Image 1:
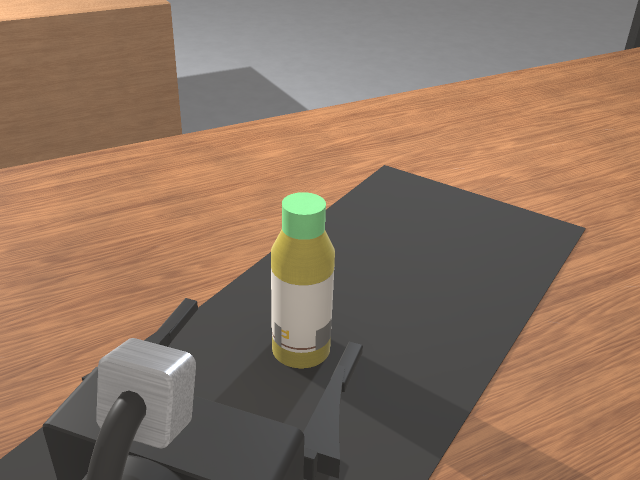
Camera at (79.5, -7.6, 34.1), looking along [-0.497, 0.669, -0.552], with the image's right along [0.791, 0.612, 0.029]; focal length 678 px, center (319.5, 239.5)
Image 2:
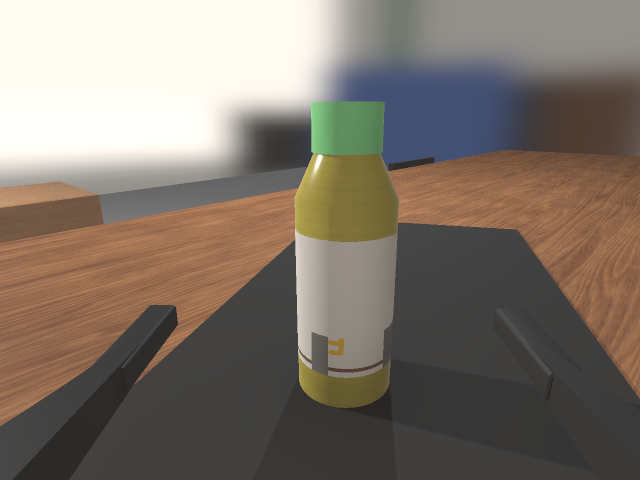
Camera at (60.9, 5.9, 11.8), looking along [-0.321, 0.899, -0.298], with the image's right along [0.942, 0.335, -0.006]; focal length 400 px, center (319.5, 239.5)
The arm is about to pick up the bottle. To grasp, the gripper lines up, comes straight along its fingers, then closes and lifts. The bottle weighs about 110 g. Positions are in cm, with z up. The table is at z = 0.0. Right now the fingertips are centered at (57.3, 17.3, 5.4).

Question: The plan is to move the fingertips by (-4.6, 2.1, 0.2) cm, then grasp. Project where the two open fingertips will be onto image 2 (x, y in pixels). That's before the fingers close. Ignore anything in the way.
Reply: (119, 272) and (370, 273)

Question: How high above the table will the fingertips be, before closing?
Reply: 5.6 cm

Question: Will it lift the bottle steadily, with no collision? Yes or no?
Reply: No

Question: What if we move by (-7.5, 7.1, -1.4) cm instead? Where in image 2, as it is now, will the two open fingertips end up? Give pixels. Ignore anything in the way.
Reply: (153, 260) and (337, 261)

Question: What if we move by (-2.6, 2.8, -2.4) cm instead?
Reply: (176, 325) and (416, 328)
